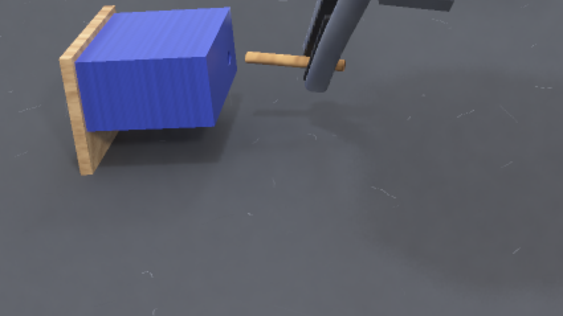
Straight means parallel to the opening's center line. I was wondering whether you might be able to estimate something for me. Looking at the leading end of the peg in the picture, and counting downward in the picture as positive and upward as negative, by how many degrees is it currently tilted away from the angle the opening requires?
-7°

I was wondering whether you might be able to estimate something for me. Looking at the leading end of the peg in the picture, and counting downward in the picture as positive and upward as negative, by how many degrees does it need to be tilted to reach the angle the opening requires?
+7°
